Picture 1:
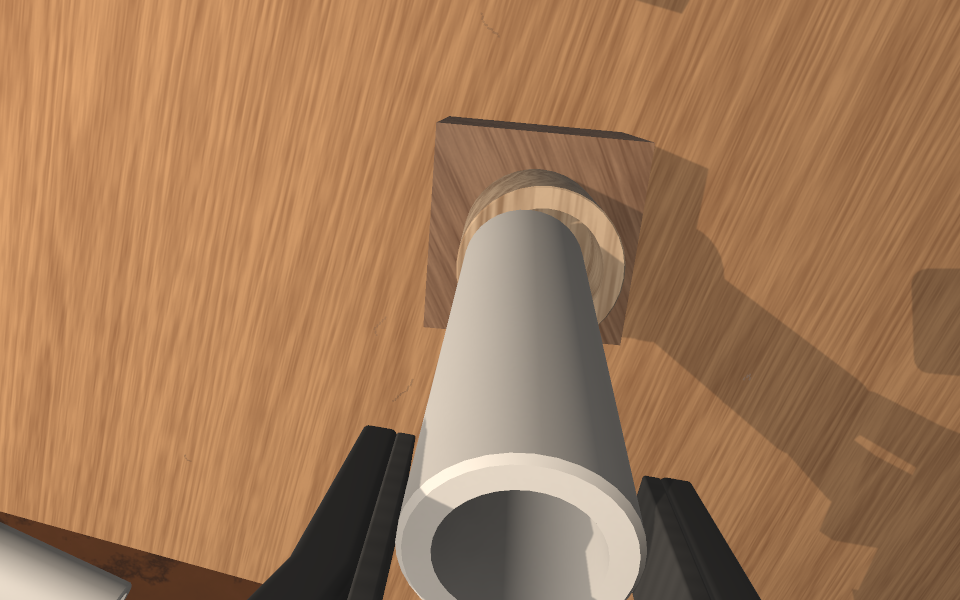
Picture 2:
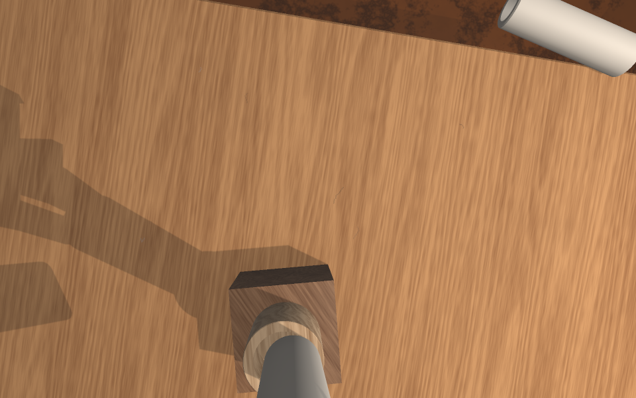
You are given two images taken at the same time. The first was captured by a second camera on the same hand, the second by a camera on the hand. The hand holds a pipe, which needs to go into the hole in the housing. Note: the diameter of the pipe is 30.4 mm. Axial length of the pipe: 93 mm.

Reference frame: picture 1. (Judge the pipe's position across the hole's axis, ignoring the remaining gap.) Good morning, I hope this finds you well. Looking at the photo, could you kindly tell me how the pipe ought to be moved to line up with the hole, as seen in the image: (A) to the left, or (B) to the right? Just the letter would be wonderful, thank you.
B
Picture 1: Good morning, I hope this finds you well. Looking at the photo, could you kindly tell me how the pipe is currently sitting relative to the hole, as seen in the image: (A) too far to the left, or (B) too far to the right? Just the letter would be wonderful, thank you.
A
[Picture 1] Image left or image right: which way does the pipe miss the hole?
Image left
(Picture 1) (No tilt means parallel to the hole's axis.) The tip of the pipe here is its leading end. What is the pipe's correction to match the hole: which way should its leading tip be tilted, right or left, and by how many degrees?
Left, 4 degrees
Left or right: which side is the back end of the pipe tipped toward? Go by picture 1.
Left
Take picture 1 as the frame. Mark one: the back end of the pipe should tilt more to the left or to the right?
right
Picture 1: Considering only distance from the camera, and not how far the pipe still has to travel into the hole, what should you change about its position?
Move it farther from the camera
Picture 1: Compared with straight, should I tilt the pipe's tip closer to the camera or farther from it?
Farther from the camera.
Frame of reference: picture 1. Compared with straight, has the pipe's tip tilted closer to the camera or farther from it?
Closer to the camera.
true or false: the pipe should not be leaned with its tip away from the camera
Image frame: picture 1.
false
